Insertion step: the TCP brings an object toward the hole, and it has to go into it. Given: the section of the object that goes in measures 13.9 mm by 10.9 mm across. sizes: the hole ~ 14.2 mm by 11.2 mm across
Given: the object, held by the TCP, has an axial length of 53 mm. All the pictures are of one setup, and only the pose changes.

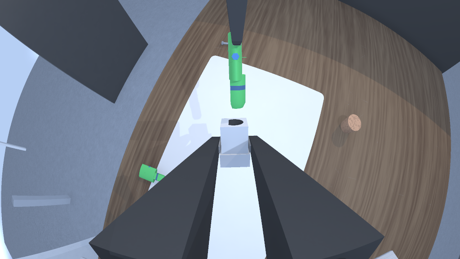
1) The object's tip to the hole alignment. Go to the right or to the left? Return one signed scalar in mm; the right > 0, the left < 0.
-1.9
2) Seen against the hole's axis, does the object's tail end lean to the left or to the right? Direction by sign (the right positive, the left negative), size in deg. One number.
0

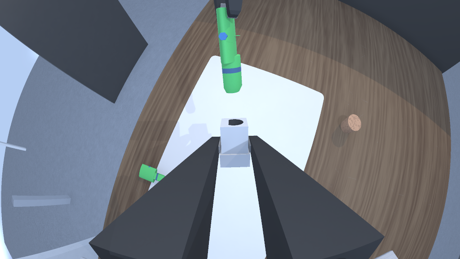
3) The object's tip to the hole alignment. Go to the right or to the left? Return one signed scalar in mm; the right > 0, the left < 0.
0.8
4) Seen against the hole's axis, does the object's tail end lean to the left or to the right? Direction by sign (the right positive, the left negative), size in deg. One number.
-2

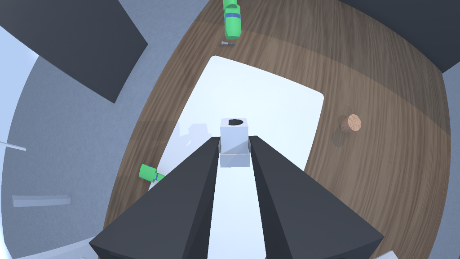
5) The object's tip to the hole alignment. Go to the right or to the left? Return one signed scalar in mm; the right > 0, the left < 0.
-0.1
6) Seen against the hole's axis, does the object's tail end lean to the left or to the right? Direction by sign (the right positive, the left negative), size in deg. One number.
0

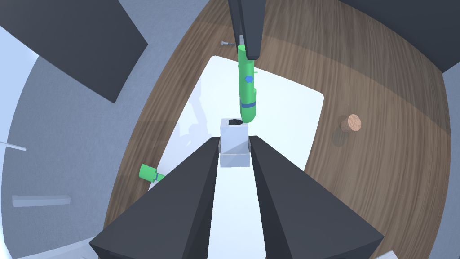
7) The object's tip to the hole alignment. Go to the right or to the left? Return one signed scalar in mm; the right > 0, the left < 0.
-9.1
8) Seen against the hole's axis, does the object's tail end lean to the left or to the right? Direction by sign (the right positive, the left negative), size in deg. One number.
0

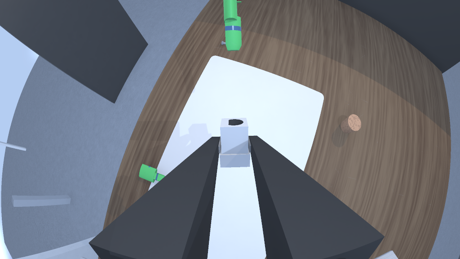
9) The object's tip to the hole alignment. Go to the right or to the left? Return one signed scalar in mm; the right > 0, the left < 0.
0.0
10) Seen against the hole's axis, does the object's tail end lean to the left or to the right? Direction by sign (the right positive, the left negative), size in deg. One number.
0

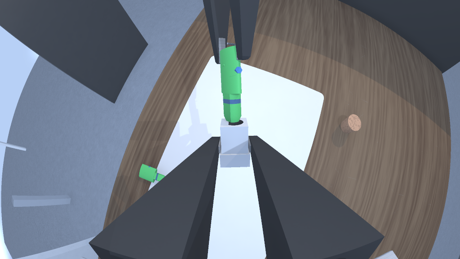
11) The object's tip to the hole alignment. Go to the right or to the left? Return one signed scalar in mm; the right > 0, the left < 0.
1.4
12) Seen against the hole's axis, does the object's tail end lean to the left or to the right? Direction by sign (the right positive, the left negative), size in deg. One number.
-1

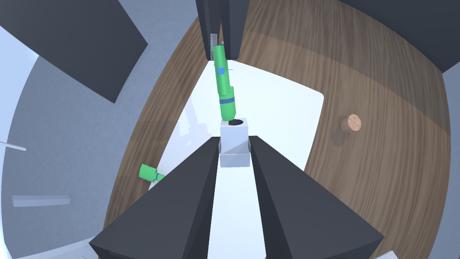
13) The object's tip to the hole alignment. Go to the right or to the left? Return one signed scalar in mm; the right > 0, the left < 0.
4.9
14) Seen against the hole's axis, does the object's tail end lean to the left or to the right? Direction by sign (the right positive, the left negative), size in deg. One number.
-4

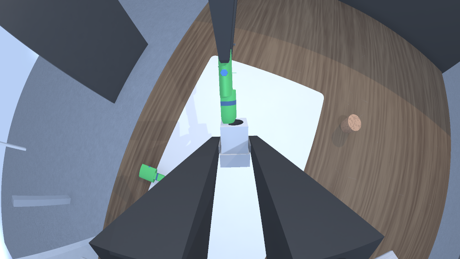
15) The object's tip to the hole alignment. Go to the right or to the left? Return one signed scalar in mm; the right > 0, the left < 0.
5.0
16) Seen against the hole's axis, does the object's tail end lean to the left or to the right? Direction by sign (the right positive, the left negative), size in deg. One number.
0
